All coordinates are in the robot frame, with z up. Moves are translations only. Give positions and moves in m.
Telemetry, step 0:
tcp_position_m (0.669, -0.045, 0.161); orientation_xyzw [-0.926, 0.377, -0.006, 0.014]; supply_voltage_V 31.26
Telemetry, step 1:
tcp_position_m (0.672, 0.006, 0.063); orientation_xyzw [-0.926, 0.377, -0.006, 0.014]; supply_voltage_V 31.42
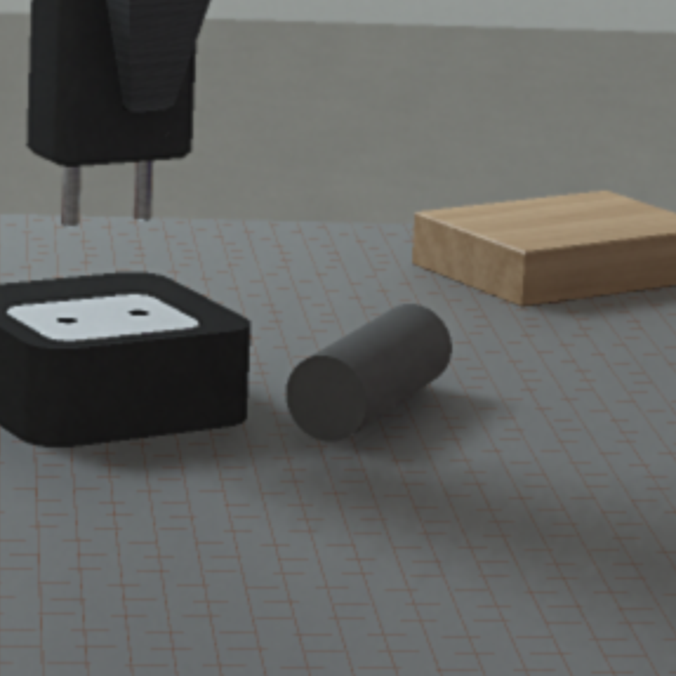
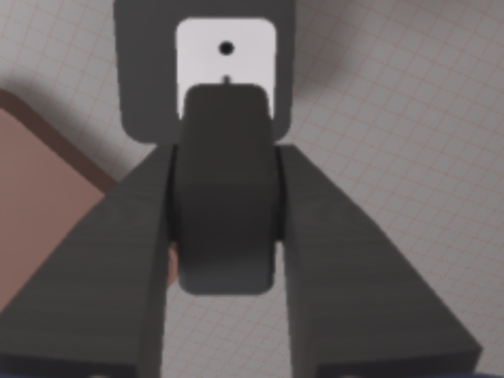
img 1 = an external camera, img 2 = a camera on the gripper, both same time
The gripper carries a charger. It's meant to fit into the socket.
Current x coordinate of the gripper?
0.672 m
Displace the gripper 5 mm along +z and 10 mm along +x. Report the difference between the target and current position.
(0.010, 0.000, 0.005)
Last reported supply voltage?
31.42 V
